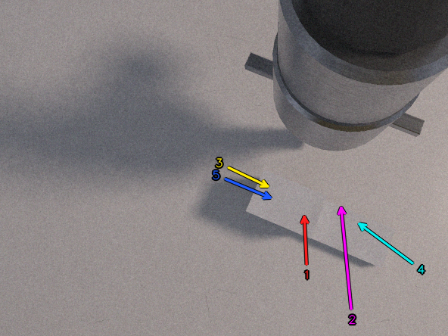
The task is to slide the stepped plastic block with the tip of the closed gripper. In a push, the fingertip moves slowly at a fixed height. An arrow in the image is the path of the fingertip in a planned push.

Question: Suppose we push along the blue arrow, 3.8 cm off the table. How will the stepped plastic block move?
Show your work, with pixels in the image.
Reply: The push goes from (225, 179) to (270, 197).
In the image, it goes mostly right.
The center of mass is at (304, 213).
The push's line passes through the center of mass.
Pushing right, through the center of mass, slides it with almost no turn.
Answer: It slides along with almost no turn.
